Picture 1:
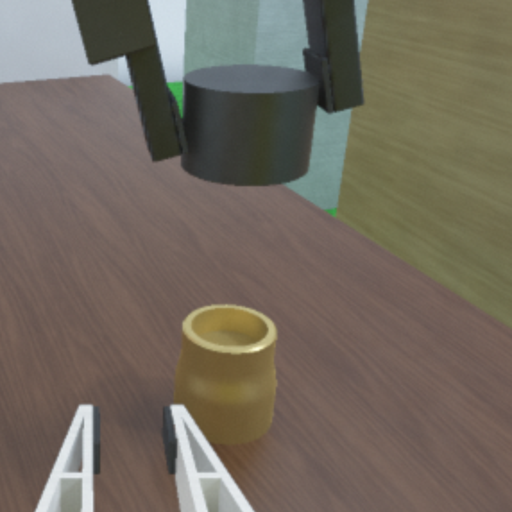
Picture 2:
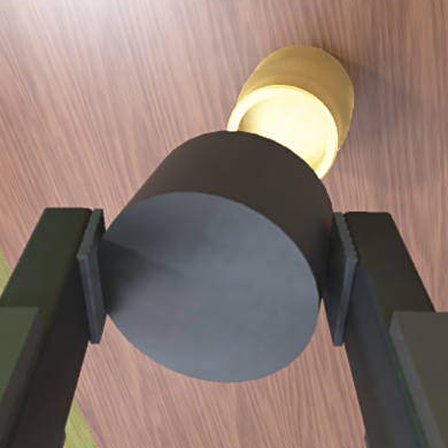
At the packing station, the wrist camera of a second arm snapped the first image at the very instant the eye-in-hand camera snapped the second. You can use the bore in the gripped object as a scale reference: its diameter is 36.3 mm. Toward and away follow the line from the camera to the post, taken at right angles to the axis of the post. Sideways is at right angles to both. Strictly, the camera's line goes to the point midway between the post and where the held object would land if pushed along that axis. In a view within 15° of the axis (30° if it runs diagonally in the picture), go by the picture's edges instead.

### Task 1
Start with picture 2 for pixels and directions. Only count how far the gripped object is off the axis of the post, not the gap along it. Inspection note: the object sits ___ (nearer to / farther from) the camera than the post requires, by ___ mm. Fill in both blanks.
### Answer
Nearer to, 8 mm
